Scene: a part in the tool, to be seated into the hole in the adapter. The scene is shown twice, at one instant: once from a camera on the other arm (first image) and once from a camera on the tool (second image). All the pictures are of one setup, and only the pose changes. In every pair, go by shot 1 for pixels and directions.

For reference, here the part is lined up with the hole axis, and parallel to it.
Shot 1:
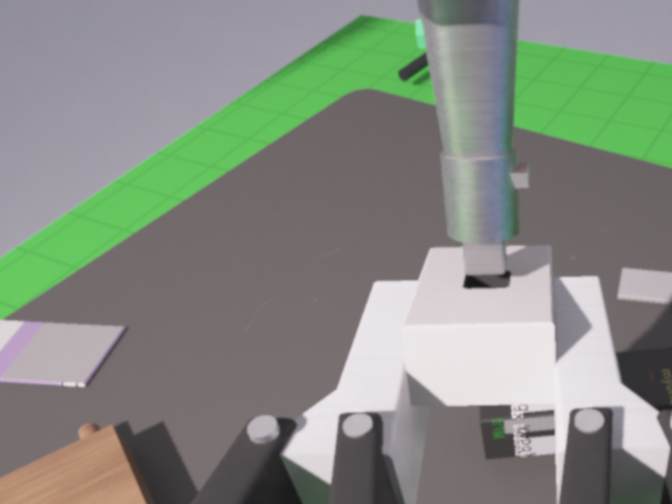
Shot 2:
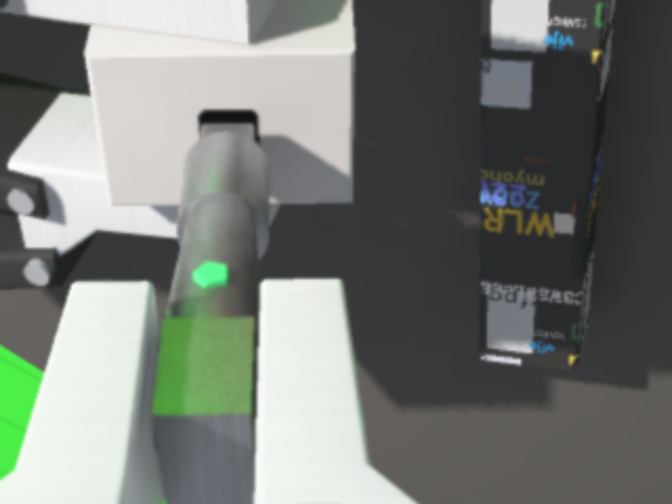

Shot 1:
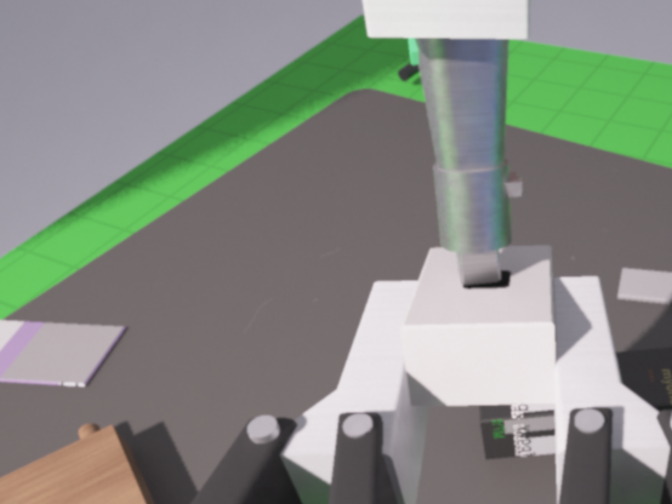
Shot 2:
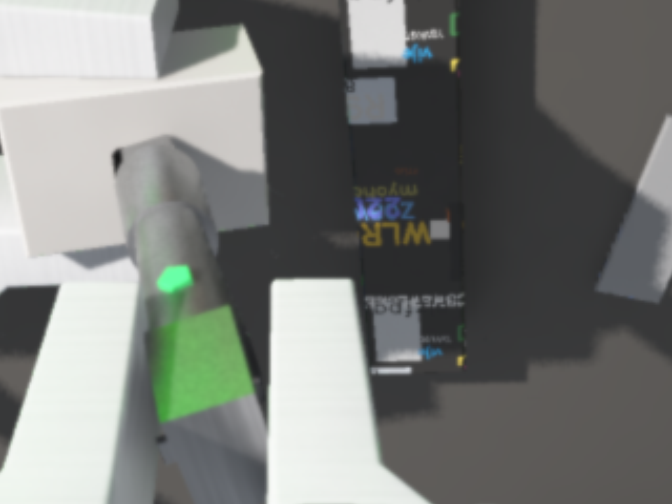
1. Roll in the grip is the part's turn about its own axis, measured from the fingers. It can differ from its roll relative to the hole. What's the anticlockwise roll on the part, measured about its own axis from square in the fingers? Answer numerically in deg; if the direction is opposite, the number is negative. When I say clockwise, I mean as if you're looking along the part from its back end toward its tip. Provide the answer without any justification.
+12
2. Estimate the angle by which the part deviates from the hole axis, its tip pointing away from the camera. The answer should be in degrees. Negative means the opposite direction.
0
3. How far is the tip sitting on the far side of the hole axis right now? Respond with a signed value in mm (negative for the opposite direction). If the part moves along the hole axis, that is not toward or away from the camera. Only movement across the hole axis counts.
+1.4
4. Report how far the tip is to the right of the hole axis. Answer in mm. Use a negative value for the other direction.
-1.6

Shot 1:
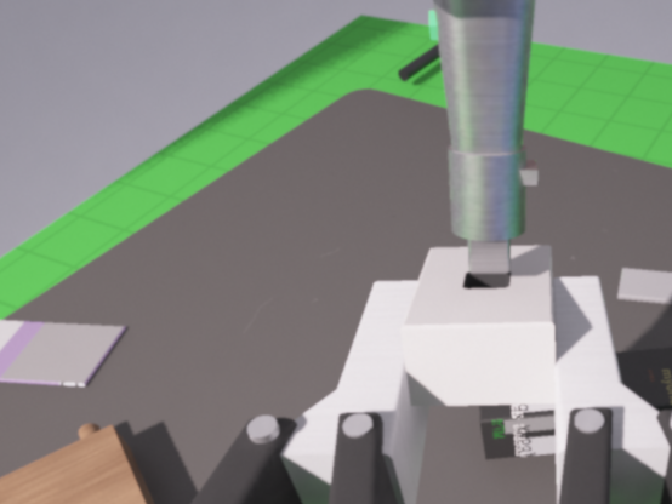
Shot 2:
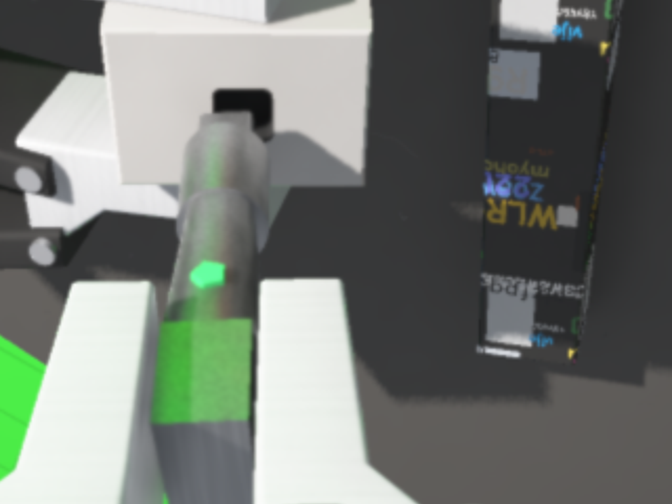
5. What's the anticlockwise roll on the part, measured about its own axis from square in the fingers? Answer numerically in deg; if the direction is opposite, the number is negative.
+2
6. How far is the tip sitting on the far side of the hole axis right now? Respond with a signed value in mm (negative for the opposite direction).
-2.2
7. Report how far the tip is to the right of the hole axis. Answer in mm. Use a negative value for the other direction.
+0.6

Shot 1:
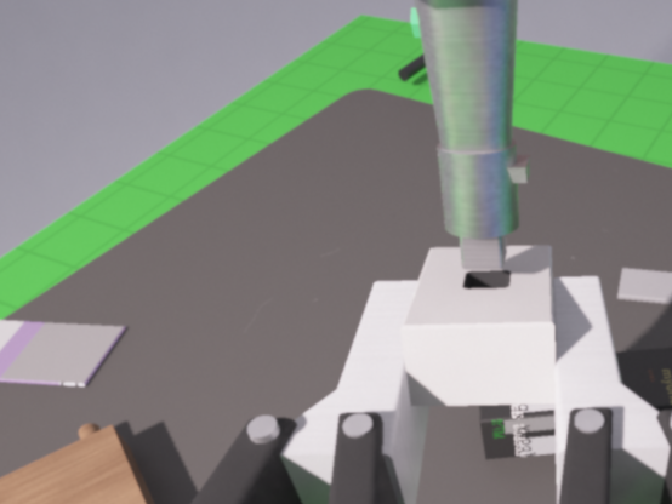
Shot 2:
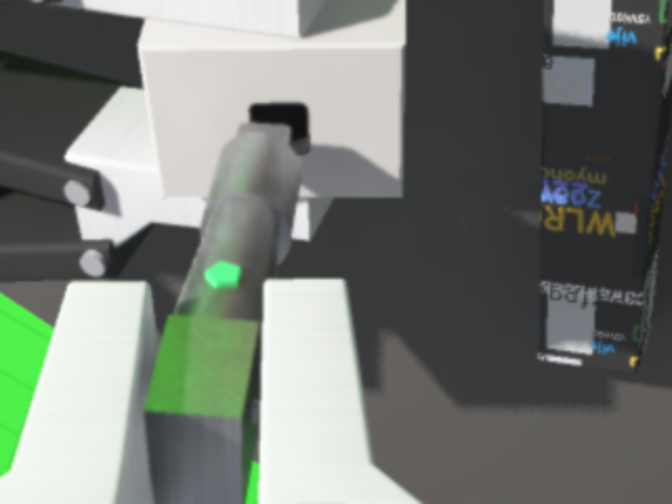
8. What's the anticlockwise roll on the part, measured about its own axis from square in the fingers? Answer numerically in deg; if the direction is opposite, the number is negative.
-2
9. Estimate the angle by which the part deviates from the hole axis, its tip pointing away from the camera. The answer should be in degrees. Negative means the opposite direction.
+2
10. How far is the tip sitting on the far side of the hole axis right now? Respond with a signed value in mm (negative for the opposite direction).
-1.9
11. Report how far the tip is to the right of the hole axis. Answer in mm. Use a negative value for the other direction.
-0.2
